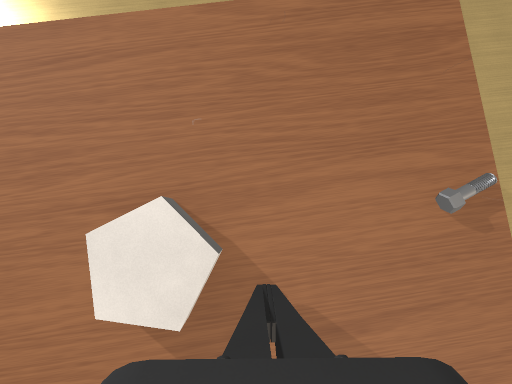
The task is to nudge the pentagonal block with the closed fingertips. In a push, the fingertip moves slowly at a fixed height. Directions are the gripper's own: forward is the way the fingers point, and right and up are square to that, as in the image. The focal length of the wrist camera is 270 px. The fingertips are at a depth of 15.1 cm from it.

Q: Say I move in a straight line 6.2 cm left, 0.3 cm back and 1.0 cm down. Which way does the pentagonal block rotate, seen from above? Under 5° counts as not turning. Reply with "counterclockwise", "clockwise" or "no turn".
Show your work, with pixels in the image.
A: The push goes from [266, 292] to [154, 311].
In the image, it goes mostly left.
The center of mass is at [155, 262].
The push's line passes below the center of mass.
Pushing left, below the center of mass, turns it clockwise.
Answer: clockwise
